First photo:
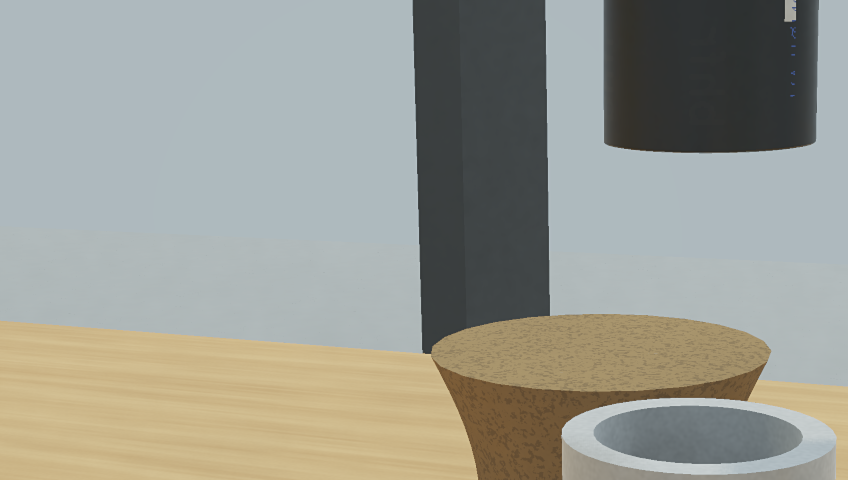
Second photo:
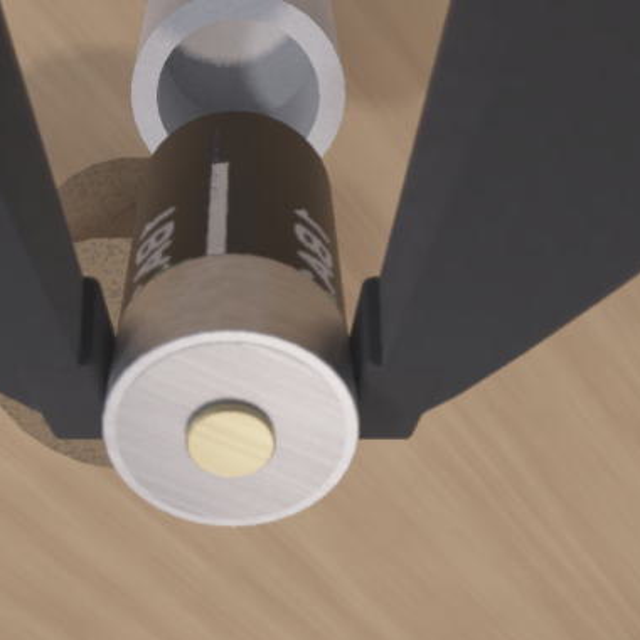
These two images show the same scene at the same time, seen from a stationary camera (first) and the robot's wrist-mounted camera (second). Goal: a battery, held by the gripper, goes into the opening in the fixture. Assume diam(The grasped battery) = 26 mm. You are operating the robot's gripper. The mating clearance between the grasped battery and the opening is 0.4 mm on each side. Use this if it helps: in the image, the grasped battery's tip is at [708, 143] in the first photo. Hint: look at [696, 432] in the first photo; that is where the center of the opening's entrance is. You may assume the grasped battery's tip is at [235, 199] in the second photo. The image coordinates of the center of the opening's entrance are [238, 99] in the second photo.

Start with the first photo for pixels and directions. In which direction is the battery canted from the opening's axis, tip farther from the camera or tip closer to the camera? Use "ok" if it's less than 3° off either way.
ok
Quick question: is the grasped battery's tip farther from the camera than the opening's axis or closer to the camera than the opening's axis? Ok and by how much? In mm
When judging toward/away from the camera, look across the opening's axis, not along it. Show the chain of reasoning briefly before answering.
The first photo: tip at [708, 143], opening at [696, 432]
The second photo: tip at [235, 199], opening at [238, 99]
Let g be the gap along the axis, d the offset away from the first photo's camera, and s the offset to the right in the first photo
s ≈ 1.4 mm
In the first photo it looks 35.8 mm out along the axis: 0.96 g + 0.28 d = 35.8
In the second photo it looks 13.1 mm out along the axis: 0.4 g + 0.73 d - 0.56 s = 13.1
Solving: g = 37.8 mm, d = -1.7 mm
So: Closer, 1.7 mm
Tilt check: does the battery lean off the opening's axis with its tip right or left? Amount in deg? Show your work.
Tip at [708, 143]
10 mm back along its center line: [709, 63]
If it were straight, that would be at [708, 63]
The difference has a component of 0.5 px right
At about 8.24 px/mm, that's 0.5 / 8.24 = 0.1 mm
Its tail end leans asin(0.1 / 10) = 1° that way, so its tip points left
So: Left, 1°
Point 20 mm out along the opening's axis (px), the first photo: [697, 281]
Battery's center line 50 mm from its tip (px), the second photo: [230, 437]
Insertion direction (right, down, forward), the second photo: [0.00, -0.63, 0.78]
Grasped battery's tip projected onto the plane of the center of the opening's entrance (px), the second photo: [236, 87]
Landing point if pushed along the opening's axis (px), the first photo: [707, 436]
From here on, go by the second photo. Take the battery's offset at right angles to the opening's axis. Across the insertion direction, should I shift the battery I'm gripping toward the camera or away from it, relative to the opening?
I should shift it away from the camera.
